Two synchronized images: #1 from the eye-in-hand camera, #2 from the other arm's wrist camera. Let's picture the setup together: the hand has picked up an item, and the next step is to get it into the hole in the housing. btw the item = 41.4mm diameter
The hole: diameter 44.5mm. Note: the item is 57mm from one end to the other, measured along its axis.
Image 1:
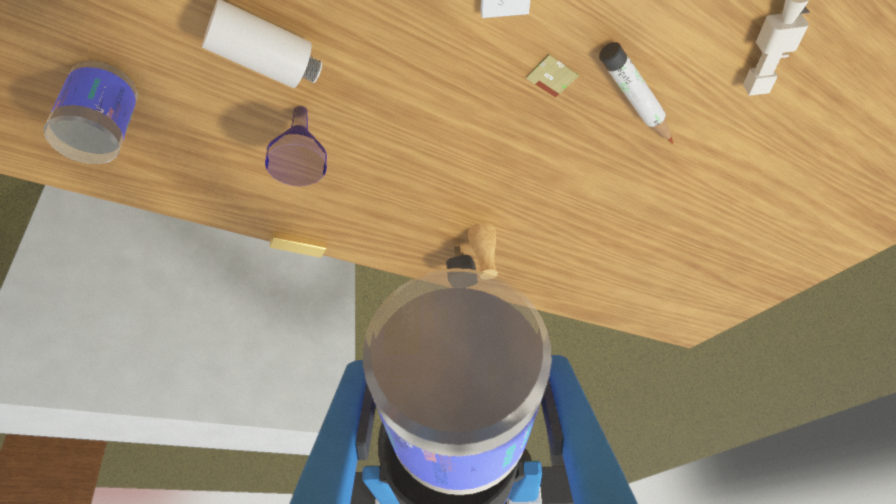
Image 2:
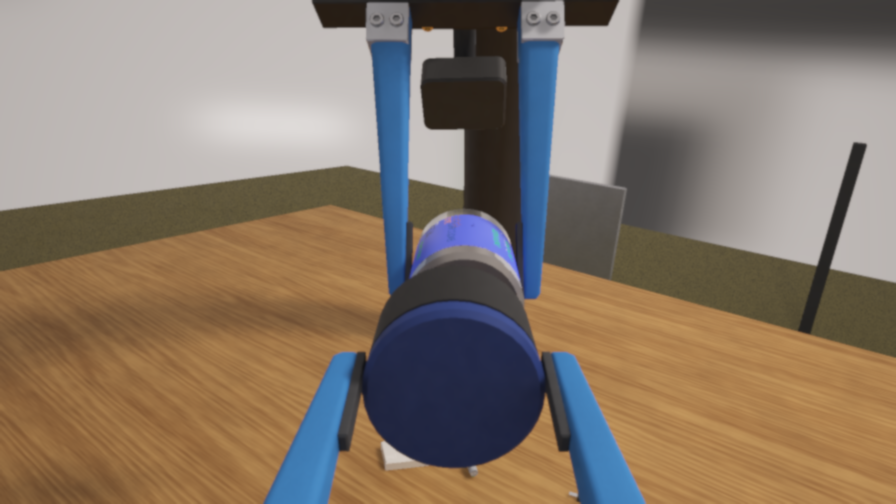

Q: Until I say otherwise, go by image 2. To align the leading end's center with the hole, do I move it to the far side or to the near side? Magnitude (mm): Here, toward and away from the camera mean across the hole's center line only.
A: far side, 0.2 mm

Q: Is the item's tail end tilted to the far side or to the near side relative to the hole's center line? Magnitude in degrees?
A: near side, 1°

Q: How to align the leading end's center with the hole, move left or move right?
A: left

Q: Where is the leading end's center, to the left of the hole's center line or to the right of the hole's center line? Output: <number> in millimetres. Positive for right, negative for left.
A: 3.8
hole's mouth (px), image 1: (448, 439)
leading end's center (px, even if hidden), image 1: (458, 422)
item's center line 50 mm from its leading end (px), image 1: (456, 357)
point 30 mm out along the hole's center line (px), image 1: (444, 409)
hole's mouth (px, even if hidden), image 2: (453, 336)
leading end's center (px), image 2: (464, 310)
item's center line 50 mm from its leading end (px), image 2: (464, 258)
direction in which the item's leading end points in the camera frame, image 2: [-0.02, 0.34, -0.94]
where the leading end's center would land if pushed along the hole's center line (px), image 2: (465, 335)
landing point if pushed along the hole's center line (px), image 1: (460, 440)
